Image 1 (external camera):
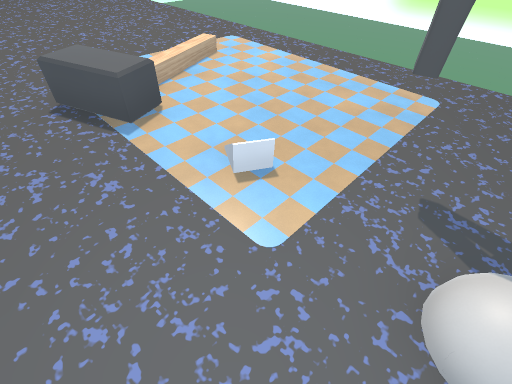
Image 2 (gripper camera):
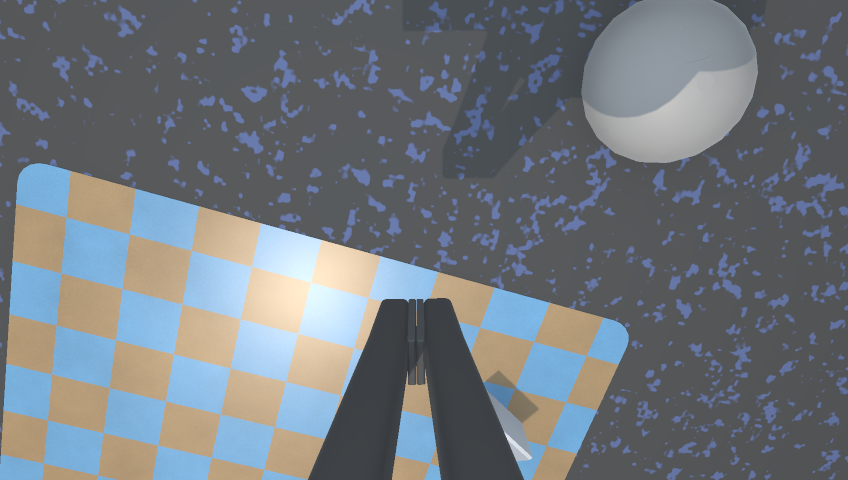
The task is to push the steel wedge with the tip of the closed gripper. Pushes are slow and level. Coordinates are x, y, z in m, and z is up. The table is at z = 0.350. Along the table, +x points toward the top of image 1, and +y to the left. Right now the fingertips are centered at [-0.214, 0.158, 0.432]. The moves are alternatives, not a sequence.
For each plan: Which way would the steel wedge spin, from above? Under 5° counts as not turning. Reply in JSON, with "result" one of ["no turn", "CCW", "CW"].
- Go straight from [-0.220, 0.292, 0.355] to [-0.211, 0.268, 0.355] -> {"result": "CCW"}
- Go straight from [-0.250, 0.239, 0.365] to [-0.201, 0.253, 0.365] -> {"result": "CCW"}
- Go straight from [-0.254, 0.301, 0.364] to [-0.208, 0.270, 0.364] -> {"result": "no turn"}
